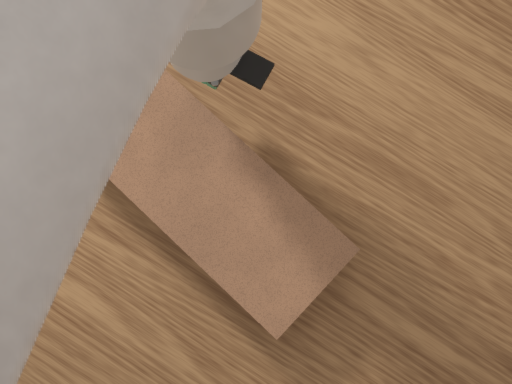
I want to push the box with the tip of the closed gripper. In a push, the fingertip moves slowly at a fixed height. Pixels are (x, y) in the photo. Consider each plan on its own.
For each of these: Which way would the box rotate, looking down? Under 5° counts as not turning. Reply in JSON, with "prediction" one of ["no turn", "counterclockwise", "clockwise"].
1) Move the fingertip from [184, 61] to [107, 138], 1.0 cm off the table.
{"prediction": "counterclockwise"}
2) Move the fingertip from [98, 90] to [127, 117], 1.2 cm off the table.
{"prediction": "no turn"}
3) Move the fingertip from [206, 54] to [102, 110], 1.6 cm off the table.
{"prediction": "counterclockwise"}
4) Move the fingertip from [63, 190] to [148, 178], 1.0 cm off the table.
{"prediction": "clockwise"}
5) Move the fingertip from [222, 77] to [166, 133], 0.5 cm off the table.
{"prediction": "counterclockwise"}
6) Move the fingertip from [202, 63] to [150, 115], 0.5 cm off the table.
{"prediction": "counterclockwise"}
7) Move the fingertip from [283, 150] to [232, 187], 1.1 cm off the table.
{"prediction": "no turn"}
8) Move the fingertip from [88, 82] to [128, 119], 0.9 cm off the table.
{"prediction": "no turn"}
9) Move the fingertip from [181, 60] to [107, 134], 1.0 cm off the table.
{"prediction": "counterclockwise"}
